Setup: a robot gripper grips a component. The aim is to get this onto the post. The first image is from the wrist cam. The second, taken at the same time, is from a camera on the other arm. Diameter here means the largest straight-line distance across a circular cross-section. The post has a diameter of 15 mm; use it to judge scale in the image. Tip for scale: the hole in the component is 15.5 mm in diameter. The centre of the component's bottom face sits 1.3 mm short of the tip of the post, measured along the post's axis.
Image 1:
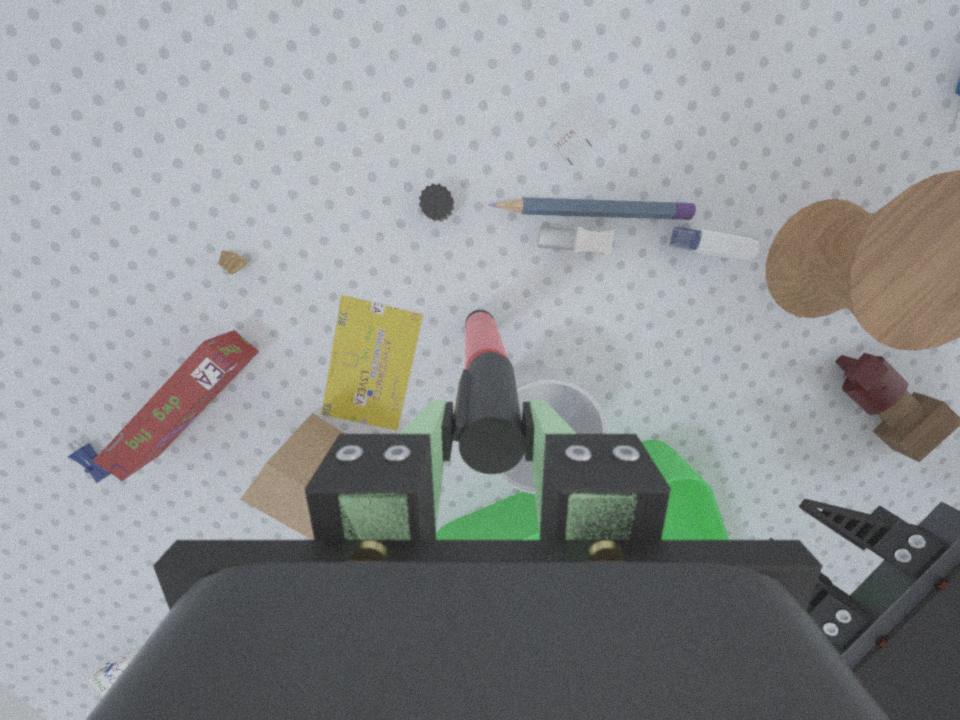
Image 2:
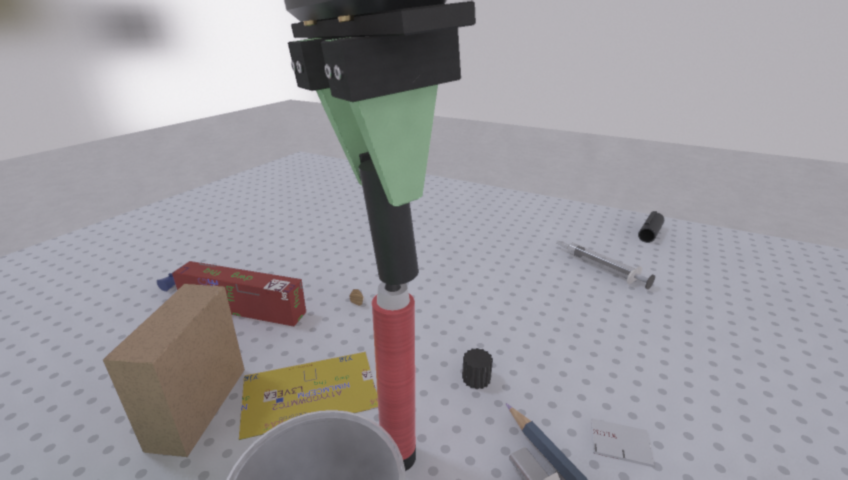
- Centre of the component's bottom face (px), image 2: (398, 274)
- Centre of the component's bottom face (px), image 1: (490, 373)
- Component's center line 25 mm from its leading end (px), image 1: (491, 402)
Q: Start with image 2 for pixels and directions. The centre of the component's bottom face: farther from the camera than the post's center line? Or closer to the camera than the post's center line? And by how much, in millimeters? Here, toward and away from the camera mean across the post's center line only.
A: 1.3 mm farther
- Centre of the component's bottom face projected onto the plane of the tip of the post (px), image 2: (398, 276)
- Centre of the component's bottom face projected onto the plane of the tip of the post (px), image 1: (490, 372)
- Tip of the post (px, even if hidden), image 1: (490, 380)
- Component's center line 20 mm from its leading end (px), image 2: (392, 234)
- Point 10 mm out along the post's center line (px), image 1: (491, 388)
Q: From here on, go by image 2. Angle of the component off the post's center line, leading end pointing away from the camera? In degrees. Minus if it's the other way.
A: 0.0
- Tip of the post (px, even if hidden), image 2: (392, 278)
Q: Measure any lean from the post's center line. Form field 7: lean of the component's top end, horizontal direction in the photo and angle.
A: Left, 6.3°
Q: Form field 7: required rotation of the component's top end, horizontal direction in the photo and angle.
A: Right, 6.3°
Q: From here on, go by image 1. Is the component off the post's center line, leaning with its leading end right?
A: Yes
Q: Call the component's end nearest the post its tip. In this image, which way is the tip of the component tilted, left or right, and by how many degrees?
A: Right, 3.8 degrees
